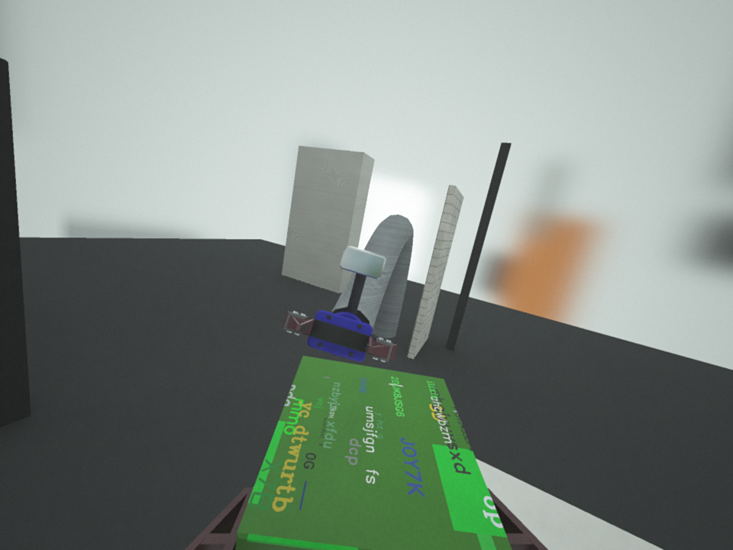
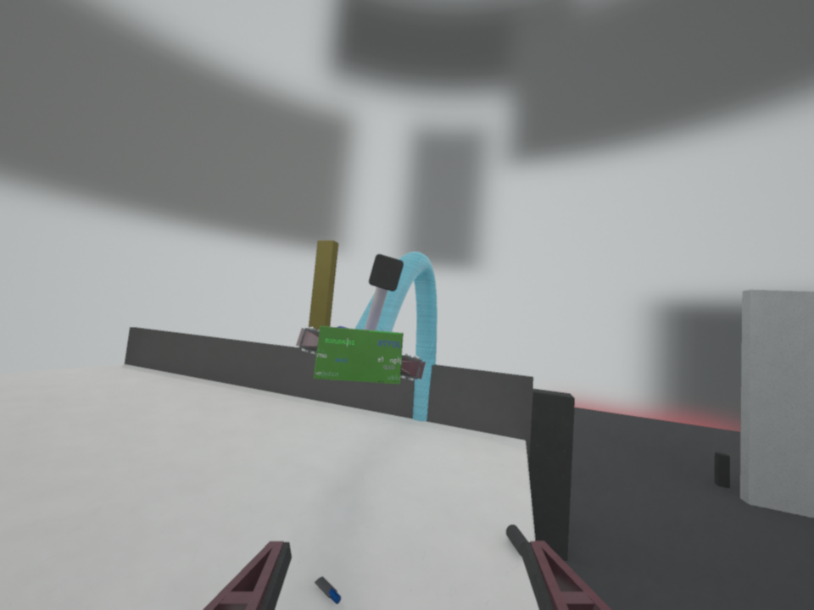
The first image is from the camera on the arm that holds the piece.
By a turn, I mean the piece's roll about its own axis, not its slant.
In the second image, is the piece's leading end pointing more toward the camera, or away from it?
Toward
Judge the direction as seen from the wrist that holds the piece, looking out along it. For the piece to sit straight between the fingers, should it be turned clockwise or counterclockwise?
Counterclockwise
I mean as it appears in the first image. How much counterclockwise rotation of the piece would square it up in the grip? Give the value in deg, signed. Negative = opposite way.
11
